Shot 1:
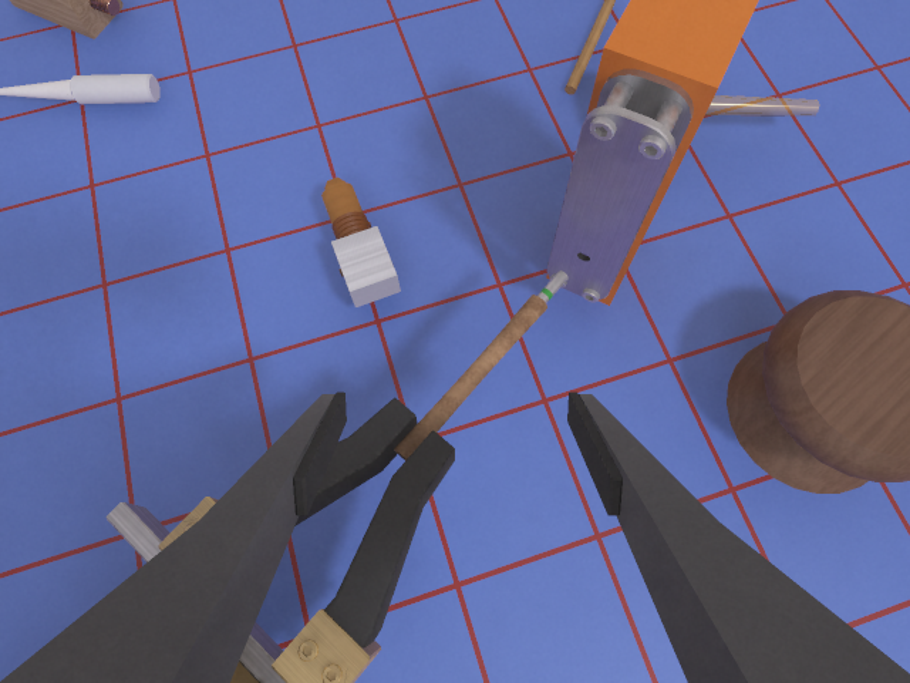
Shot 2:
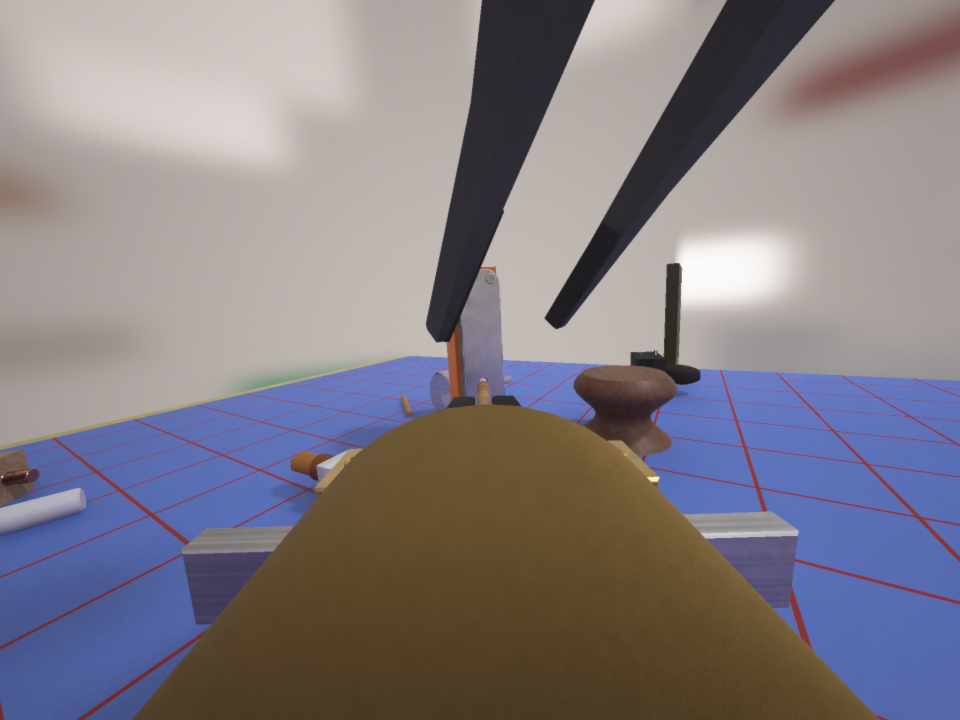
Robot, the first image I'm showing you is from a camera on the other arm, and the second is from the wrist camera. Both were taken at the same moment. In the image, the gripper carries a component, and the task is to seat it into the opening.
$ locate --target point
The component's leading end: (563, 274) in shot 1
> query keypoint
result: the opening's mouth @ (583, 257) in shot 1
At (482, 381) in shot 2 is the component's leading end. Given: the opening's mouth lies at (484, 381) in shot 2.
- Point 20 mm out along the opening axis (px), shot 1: (559, 305)
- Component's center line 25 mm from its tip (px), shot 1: (515, 329)
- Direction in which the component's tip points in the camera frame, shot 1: [0.65, -0.71, 0.28]
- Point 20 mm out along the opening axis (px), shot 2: (492, 388)
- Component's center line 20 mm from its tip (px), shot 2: (483, 390)
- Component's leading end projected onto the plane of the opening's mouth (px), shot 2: (478, 377)
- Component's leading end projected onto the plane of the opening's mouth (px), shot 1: (576, 249)

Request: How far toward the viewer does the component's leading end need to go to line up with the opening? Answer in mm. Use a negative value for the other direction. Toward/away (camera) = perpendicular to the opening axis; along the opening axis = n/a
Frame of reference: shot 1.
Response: -2

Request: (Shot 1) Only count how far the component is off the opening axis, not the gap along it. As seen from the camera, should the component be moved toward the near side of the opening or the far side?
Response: far

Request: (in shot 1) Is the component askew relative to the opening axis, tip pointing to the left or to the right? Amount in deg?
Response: 13° right

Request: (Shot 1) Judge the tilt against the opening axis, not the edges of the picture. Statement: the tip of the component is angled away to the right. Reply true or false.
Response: true
